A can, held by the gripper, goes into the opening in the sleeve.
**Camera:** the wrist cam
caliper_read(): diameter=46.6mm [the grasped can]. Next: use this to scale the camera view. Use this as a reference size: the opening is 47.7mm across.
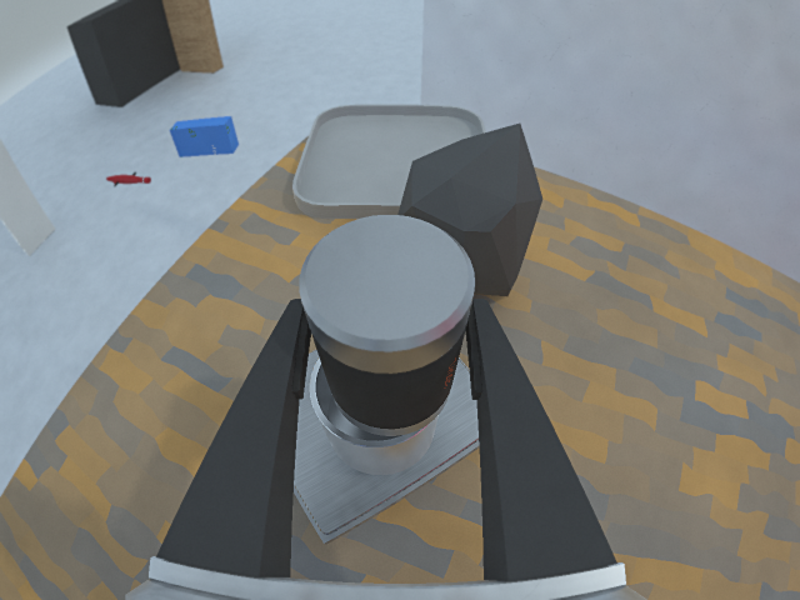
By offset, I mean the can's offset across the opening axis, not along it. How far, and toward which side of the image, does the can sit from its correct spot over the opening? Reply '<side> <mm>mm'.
right 5.8mm
